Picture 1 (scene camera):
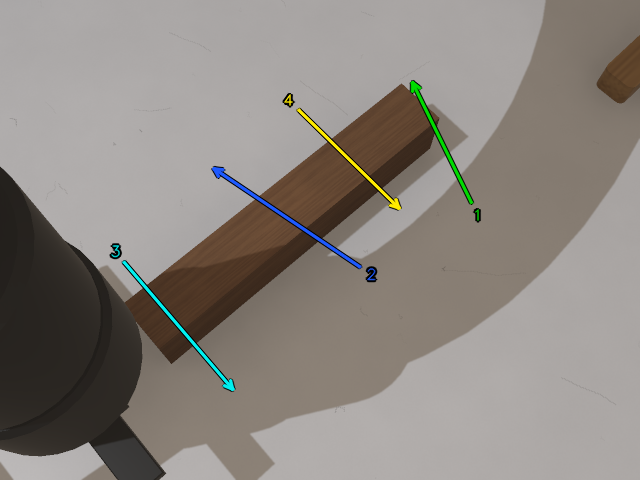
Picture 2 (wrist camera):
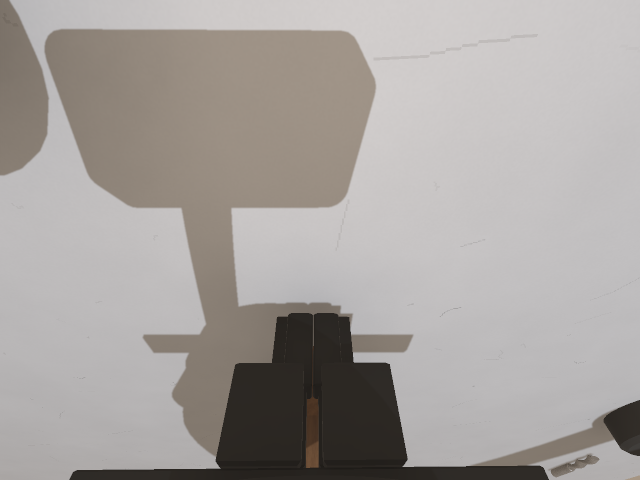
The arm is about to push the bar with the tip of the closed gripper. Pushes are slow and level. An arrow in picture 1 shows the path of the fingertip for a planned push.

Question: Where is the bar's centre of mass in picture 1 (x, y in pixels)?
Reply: [290, 219]

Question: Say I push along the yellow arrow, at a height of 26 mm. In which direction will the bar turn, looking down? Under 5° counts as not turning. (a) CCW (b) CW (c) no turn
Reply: b
